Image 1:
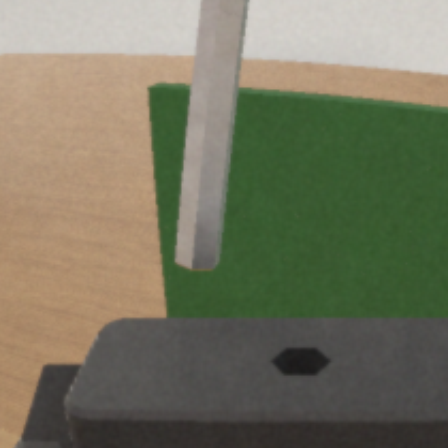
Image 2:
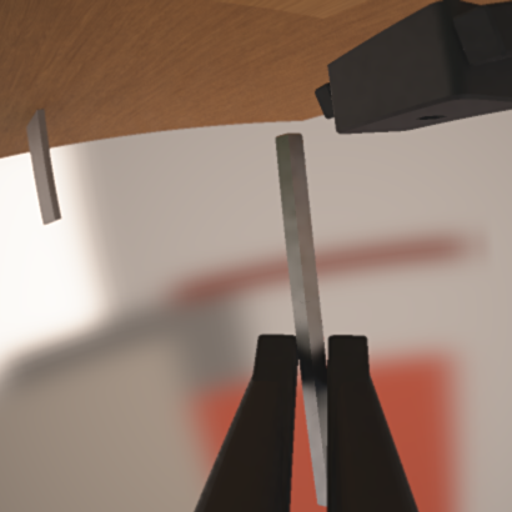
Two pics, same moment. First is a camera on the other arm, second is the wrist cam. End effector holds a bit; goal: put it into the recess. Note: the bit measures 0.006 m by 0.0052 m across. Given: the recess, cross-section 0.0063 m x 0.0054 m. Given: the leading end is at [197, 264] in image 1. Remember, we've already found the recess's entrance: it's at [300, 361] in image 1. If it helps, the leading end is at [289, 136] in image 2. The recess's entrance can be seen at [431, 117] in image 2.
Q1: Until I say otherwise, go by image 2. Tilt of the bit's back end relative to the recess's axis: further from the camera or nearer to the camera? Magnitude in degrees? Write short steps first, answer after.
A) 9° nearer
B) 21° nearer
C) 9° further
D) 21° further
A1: Leading end at [289, 136]
50 mm back along its center line: [316, 390]
If it were straight, that would be at [322, 376]
The difference has a component of 16.9 px nearer to the camera
At about 2.12 px/mm, that's 16.9 / 2.12 = 8.0 mm
Its back end leans asin(8.0 / 50) = 9° that way, so its leading end points further from the camera
Answer: A
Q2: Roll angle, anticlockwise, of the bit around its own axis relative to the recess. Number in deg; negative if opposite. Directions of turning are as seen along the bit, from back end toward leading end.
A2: 24
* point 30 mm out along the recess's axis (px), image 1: [298, 61]
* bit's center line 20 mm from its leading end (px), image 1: [212, 110]
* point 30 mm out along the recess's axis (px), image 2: [445, 269]
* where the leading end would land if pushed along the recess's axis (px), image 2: [288, 133]
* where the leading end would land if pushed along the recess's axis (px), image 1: [197, 267]
